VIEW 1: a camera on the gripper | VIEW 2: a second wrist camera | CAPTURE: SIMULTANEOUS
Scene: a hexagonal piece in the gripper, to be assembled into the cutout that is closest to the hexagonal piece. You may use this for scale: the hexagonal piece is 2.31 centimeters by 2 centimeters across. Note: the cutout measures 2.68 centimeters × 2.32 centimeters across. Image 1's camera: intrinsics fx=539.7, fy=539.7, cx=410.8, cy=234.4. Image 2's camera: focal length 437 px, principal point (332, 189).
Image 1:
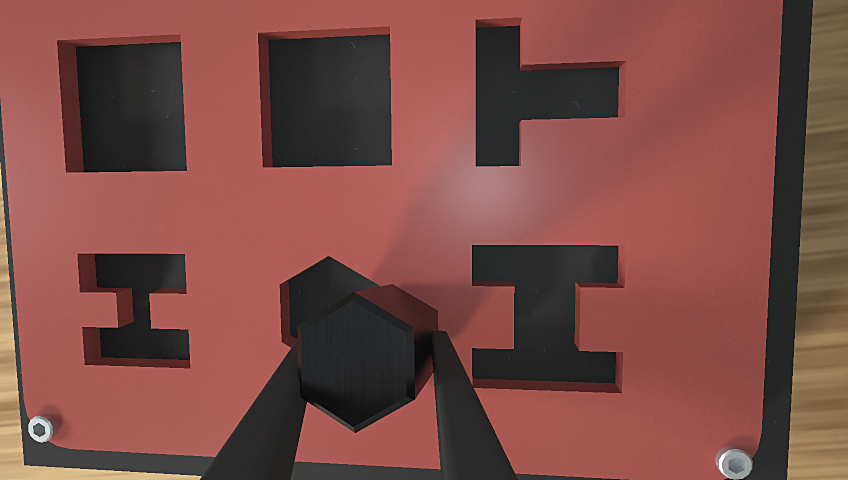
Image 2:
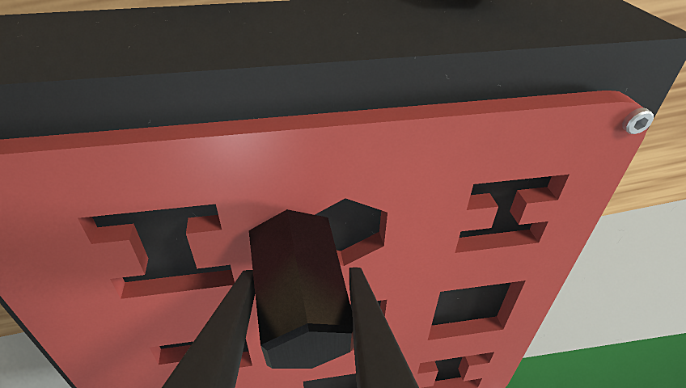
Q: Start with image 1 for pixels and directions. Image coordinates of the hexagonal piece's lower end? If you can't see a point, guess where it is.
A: (394, 336)
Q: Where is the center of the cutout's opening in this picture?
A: (329, 314)
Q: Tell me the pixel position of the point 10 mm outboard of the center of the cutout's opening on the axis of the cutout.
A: (316, 325)
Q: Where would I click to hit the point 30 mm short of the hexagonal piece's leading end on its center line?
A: (355, 361)
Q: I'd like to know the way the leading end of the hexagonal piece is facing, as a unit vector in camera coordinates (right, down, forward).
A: [0.18, 0.04, 0.98]
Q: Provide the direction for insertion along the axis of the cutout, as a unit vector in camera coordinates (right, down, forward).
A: [0.13, -0.09, 0.99]
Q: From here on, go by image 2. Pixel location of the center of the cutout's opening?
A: (344, 234)
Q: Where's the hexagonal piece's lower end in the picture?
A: (289, 233)
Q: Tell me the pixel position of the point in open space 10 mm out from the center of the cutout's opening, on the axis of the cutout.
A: (351, 262)
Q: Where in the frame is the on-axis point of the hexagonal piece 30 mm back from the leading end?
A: (309, 343)
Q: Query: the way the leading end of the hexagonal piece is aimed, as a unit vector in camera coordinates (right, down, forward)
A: [-0.21, -0.73, 0.65]
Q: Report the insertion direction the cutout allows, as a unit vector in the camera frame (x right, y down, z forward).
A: [-0.15, -0.64, 0.75]
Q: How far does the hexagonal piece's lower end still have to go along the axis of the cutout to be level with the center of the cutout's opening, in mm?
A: 1 mm
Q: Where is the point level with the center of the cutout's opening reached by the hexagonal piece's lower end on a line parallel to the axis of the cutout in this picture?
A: (289, 229)
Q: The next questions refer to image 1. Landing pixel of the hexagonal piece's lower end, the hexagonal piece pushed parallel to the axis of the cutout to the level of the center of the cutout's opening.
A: (395, 334)
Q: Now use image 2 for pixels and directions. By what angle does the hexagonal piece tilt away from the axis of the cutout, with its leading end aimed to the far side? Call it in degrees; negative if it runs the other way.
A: -8
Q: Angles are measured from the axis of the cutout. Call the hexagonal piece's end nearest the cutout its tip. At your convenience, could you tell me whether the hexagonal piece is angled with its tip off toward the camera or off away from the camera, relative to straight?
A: Toward
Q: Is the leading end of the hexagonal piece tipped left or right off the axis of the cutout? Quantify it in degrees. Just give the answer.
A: Left, 2 degrees
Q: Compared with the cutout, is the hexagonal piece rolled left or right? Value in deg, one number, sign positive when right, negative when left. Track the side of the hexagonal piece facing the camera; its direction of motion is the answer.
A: -1
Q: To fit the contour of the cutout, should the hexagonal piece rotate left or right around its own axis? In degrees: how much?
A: Right, 1 degree
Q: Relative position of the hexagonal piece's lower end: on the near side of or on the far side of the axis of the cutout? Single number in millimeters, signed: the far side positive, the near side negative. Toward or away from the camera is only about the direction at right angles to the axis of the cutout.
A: -6
